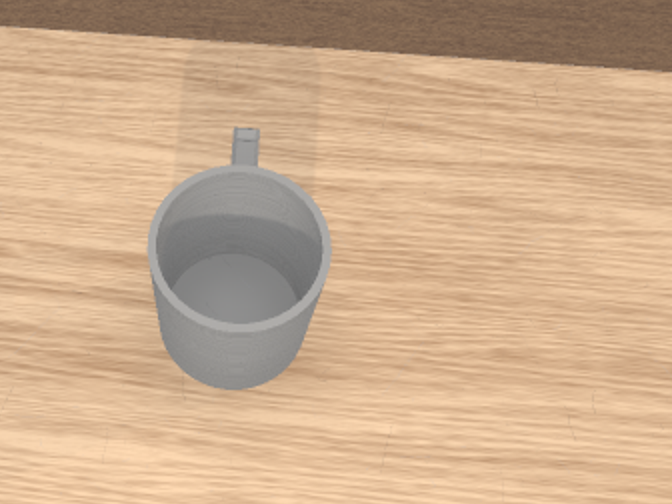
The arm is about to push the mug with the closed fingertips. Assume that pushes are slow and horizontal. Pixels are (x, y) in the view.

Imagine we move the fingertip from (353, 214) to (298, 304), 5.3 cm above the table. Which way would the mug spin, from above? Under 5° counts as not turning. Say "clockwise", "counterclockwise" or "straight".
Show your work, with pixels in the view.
In the view, it goes mostly down.
The center of mass is at (235, 277). Projected to the push's height, it's at (236, 265).
The push's line passes right of the center of mass.
Pushing down, right of the center of mass, turns it clockwise.
Answer: clockwise
